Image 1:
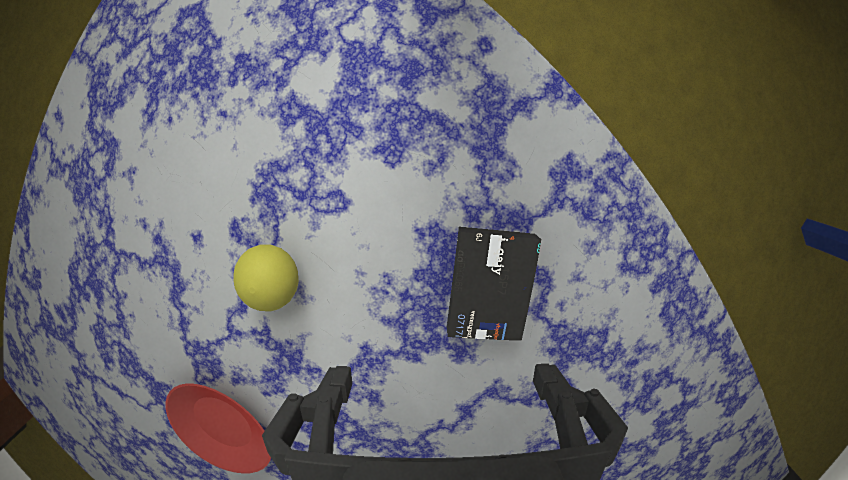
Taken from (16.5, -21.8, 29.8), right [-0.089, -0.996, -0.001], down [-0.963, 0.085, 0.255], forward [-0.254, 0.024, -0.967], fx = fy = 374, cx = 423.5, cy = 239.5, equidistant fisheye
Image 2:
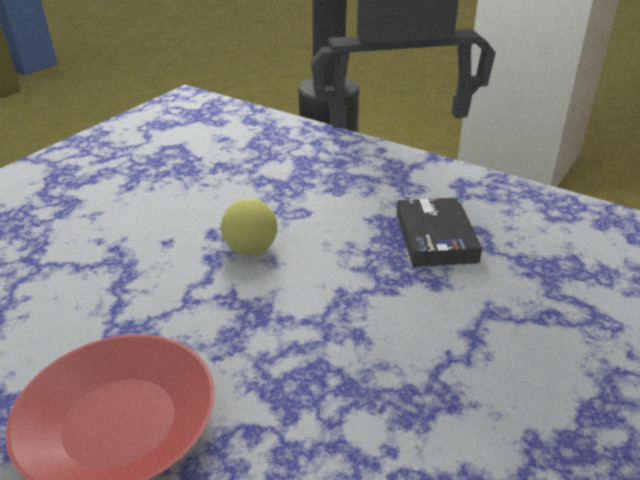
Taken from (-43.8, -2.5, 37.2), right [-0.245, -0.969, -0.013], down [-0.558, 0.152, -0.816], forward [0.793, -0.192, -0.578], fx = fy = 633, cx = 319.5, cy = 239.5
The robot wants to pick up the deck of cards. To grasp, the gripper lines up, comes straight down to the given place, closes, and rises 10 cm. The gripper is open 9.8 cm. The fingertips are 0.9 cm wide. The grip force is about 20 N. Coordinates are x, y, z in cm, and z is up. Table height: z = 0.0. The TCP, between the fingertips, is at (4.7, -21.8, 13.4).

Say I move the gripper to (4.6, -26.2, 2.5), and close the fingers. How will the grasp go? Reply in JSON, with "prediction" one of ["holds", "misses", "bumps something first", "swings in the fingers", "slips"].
{"prediction": "misses"}

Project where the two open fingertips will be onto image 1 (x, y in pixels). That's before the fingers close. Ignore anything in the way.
(431, 293) and (551, 291)

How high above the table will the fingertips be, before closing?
2.5 cm

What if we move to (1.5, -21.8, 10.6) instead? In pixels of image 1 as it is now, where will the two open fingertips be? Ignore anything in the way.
(368, 389) and (520, 387)

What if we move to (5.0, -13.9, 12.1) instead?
(233, 357) and (390, 368)
